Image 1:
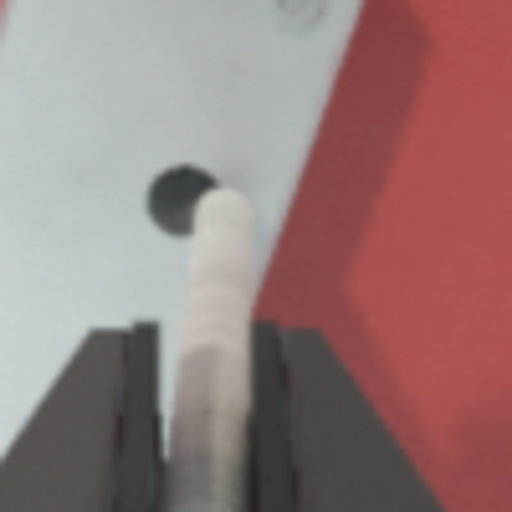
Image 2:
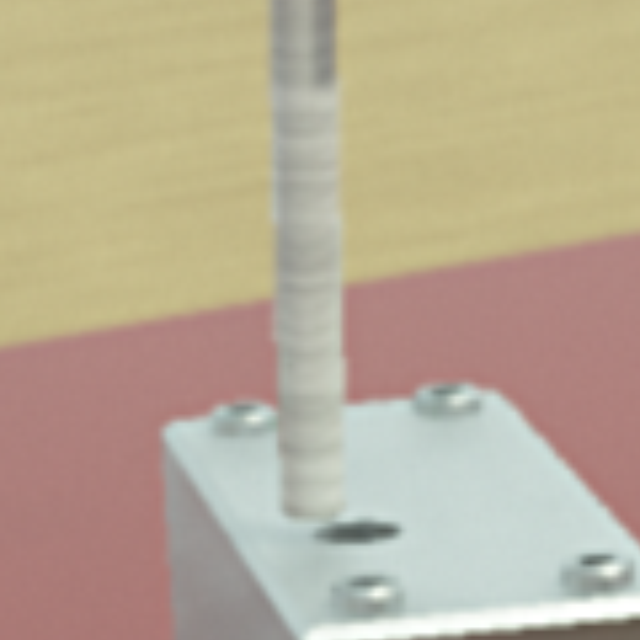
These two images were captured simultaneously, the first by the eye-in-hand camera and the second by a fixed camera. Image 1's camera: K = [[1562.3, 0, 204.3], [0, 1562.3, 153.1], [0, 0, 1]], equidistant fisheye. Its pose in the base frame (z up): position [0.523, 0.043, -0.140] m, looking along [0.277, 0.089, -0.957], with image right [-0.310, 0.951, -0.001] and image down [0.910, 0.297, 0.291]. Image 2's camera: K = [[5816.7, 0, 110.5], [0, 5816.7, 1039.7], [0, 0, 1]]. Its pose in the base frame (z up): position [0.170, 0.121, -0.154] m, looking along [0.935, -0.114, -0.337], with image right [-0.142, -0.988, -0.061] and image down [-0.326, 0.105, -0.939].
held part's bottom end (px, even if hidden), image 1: [225, 213]
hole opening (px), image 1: [184, 202]
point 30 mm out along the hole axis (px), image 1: [178, 355]
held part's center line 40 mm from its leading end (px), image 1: [207, 449]
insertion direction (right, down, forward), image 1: [0.00, -0.29, 0.96]
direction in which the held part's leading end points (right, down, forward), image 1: [0.04, -0.29, 0.96]
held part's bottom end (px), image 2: [312, 517]
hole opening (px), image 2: [357, 532]
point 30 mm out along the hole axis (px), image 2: [337, 109]
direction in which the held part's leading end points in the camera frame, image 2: [0.03, 0.95, 0.32]
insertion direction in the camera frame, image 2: [0.06, 0.94, 0.34]
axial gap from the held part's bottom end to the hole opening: 2 mm
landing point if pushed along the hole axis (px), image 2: [313, 538]
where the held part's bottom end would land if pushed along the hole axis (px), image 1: [224, 207]
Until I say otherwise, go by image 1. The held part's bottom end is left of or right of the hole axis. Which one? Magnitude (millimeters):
right, 3 mm
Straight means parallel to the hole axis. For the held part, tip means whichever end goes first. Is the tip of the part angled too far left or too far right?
Too far right
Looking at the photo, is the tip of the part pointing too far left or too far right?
It's pointing too far right.
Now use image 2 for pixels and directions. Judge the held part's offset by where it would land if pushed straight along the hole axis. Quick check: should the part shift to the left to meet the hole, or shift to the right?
It should shift to the right.
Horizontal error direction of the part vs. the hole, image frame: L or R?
L
